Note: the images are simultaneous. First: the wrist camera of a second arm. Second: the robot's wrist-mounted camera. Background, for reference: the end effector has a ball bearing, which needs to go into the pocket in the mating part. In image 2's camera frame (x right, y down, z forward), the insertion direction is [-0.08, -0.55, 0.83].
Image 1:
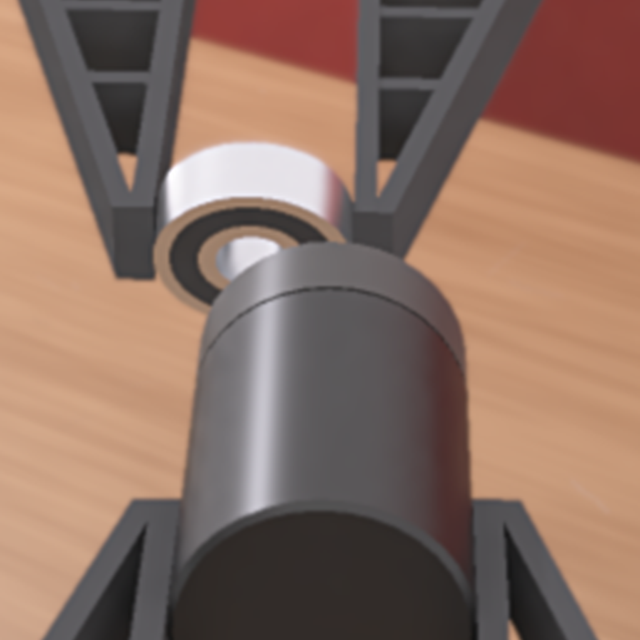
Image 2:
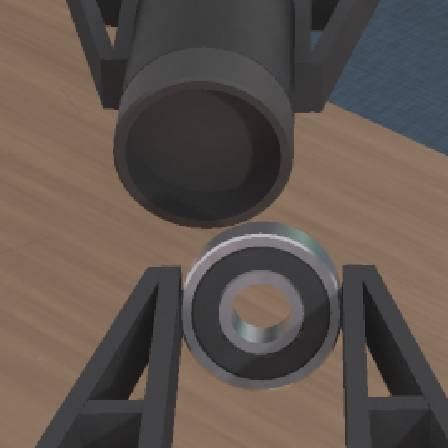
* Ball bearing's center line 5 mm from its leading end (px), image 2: (261, 310)
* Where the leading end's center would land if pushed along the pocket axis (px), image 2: (267, 185)
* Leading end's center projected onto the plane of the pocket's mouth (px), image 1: (240, 400)
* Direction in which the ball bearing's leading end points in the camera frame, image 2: [-0.09, -0.21, 0.97]
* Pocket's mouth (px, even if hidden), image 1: (333, 358)
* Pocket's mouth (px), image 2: (203, 156)
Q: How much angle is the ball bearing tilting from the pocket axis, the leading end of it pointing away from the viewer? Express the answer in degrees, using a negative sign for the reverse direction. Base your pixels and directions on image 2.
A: +21
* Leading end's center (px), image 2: (263, 298)
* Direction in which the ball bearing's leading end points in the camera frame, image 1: [0.01, 0.81, -0.59]
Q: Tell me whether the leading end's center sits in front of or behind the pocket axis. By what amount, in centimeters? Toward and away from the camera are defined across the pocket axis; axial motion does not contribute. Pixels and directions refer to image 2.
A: Behind, 0.3 cm
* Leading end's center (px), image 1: (253, 262)
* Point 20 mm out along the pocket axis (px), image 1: (338, 238)
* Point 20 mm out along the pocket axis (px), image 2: (194, 252)
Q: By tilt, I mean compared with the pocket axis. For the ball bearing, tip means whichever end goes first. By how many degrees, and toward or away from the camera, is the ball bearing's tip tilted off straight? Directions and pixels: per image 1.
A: 21 degrees, away from the camera.
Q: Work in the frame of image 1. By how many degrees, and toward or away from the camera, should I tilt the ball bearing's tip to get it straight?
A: 21 degrees, toward the camera.
